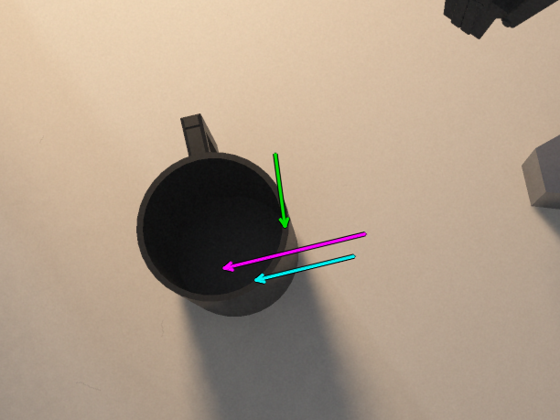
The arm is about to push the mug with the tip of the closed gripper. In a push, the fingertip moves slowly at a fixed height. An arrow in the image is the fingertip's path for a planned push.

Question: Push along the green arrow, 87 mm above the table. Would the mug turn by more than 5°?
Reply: Yes
